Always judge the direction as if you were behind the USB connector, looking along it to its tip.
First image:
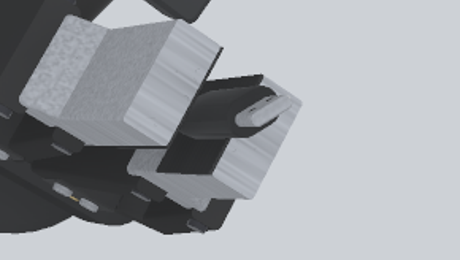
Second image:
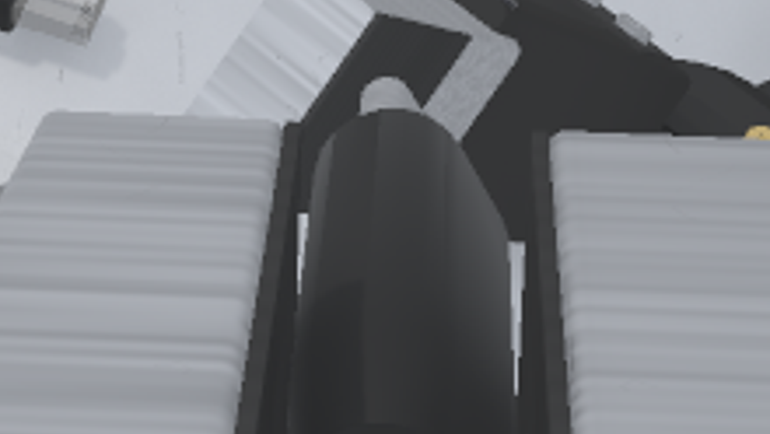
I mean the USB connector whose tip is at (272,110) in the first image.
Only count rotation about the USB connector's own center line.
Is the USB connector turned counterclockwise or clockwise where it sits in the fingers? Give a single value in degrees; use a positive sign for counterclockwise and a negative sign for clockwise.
30.5
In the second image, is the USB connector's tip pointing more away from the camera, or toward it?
away
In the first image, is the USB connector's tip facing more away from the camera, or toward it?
toward
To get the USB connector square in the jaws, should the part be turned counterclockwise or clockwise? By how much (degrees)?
clockwise, 30.5°
